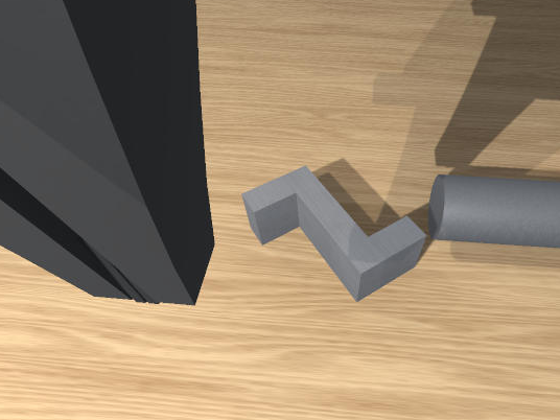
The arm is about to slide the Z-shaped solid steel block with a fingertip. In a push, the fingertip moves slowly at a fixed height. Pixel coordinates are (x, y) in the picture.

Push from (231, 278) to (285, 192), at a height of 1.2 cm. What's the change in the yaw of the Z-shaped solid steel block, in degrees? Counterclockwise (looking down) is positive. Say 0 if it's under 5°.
-35
